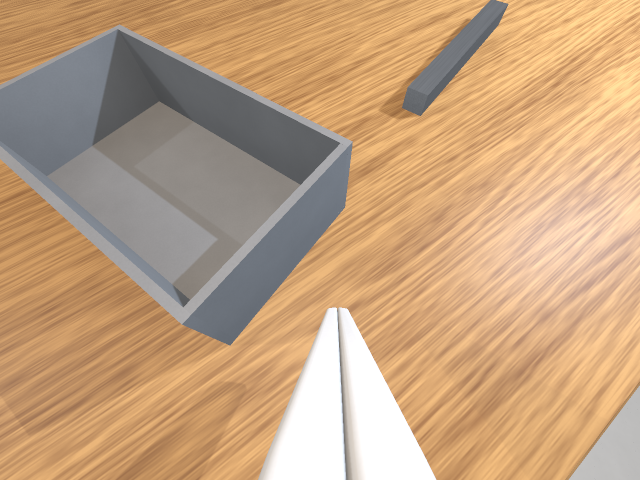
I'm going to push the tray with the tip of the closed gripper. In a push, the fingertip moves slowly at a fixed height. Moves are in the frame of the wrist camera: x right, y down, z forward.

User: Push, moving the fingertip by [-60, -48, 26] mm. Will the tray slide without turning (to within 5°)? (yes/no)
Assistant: yes

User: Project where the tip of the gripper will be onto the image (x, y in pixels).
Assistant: [208, 201]
